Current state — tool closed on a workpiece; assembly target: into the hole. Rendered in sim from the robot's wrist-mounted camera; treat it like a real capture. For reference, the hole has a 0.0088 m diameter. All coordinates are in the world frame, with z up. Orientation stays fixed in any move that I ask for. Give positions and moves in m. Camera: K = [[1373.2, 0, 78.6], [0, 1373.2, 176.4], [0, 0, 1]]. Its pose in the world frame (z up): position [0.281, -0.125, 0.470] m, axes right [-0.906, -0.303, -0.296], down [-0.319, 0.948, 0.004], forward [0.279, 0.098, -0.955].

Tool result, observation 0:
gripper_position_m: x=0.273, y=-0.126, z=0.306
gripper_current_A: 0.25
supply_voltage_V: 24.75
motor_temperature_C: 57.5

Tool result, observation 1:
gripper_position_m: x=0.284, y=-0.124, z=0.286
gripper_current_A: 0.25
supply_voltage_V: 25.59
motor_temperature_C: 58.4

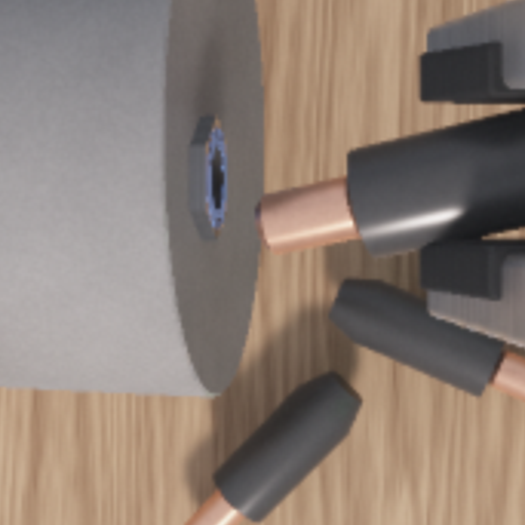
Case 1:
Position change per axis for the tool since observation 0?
x=0.011, y=0.002, z=-0.020
